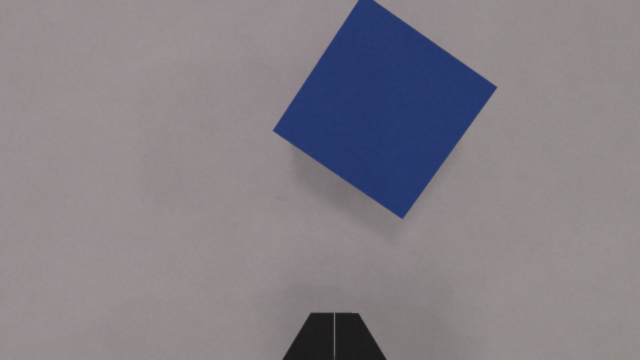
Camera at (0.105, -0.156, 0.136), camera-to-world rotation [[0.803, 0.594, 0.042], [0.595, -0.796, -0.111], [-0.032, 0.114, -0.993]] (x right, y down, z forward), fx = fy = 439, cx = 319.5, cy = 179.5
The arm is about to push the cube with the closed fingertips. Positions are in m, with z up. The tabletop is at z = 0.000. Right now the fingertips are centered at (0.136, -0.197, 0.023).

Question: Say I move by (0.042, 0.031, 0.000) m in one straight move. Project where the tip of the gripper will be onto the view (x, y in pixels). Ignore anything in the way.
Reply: (529, 323)

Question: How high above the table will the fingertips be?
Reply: 0.023 m

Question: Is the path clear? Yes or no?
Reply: Yes
